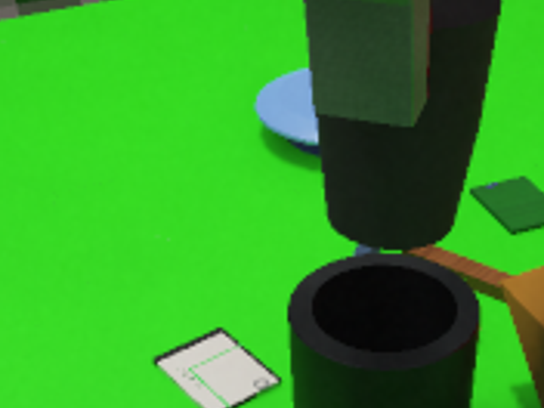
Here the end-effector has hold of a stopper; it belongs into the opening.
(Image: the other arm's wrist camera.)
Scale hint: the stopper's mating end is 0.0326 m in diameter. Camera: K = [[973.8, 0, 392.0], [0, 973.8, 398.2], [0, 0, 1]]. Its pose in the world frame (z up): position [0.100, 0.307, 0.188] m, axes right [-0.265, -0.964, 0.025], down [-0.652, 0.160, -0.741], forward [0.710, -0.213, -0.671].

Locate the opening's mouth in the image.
(384, 306)
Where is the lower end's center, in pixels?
(390, 216)
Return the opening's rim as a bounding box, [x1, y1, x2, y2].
[311, 264, 457, 352]
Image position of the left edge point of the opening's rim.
(311, 304)
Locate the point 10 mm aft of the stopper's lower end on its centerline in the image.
(393, 173)
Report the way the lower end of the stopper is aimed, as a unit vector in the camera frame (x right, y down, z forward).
[-0.07, 0.76, 0.65]
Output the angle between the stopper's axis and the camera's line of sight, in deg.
60.2
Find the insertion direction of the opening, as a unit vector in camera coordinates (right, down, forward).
[-0.03, 0.74, 0.67]
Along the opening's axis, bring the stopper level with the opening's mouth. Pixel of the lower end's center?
(388, 308)
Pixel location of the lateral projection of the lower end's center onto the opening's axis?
(386, 214)
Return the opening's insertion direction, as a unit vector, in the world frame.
[0.00, 0.00, -1.00]
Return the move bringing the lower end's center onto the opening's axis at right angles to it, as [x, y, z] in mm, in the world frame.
[0.9, 0.6, 0.0]
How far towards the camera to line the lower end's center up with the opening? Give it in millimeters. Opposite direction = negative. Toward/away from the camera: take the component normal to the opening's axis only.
-0.7
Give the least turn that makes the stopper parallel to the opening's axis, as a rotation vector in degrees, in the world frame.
[-3, -1, 0]
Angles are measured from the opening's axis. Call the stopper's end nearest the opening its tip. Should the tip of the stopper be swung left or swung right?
It should be swung right.
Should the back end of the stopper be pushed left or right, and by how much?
Left, 2.4°
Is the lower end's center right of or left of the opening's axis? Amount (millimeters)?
0.8 mm right
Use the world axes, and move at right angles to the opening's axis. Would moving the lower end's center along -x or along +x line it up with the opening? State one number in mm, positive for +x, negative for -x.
0.9
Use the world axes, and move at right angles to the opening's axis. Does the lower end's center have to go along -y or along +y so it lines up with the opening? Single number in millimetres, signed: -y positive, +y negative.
-0.6
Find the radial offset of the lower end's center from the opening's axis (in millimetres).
1.1
